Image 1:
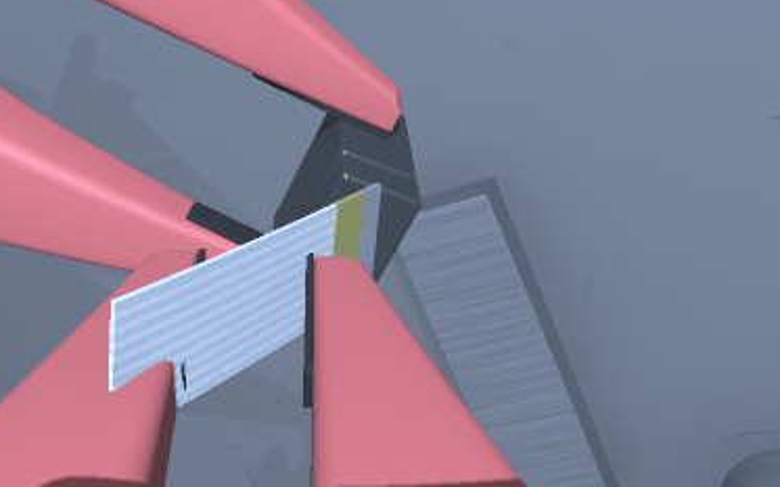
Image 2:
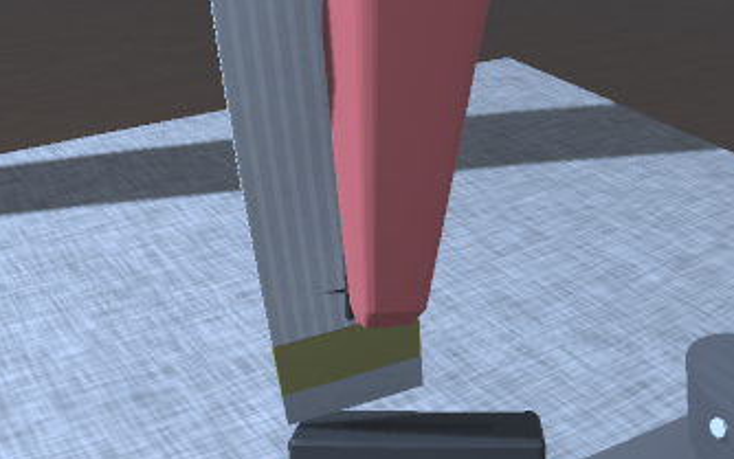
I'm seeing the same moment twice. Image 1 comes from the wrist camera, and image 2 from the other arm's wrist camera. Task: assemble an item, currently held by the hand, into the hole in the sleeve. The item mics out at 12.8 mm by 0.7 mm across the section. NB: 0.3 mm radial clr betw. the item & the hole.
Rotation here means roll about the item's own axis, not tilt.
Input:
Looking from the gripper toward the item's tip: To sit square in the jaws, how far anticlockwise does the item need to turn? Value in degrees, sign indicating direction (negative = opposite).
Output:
4.0
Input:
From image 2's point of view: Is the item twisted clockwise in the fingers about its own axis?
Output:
Yes
